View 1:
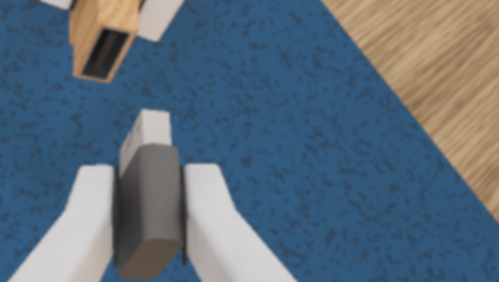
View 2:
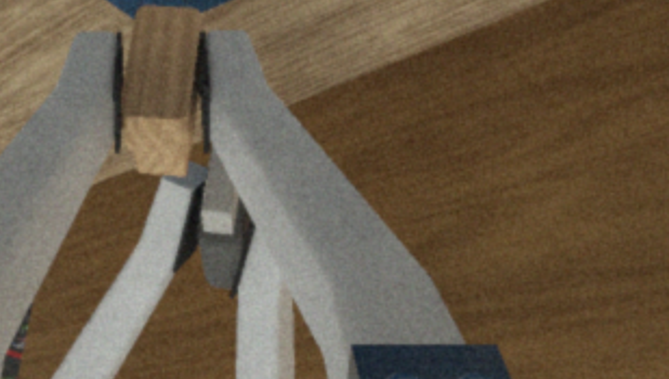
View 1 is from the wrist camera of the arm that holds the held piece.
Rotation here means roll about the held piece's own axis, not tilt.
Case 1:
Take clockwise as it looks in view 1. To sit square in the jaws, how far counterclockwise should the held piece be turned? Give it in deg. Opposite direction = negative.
+17
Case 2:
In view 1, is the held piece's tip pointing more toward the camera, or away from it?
away
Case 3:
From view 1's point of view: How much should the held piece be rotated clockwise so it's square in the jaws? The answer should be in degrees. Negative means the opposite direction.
-17
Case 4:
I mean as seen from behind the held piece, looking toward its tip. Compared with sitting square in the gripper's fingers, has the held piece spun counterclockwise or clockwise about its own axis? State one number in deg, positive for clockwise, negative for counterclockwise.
+17
